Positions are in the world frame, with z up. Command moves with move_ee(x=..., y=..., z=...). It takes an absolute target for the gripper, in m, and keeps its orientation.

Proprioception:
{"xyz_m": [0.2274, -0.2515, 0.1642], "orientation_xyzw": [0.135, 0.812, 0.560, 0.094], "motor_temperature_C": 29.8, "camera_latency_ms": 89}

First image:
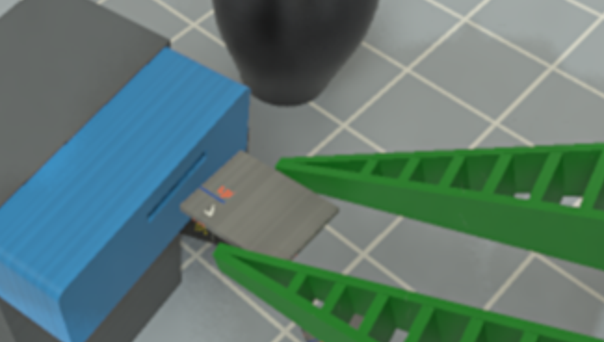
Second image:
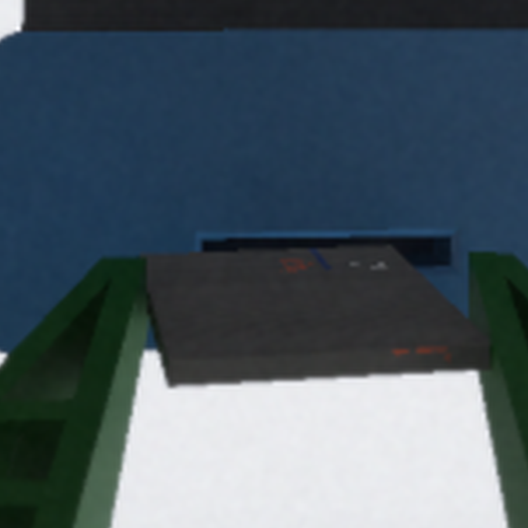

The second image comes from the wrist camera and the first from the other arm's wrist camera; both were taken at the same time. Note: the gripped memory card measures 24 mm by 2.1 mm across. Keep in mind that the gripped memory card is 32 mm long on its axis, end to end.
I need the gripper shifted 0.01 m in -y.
move_ee(x=0.2274, y=-0.2615, z=0.1642)

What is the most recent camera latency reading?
89 ms
